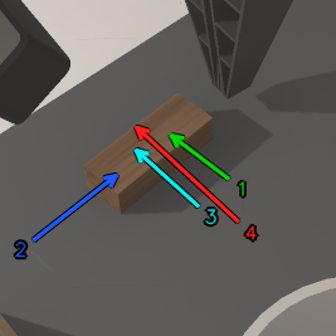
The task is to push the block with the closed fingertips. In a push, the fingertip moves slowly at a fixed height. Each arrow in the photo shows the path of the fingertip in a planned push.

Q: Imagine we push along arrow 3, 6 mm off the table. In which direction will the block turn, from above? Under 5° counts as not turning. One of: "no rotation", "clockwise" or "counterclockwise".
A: clockwise
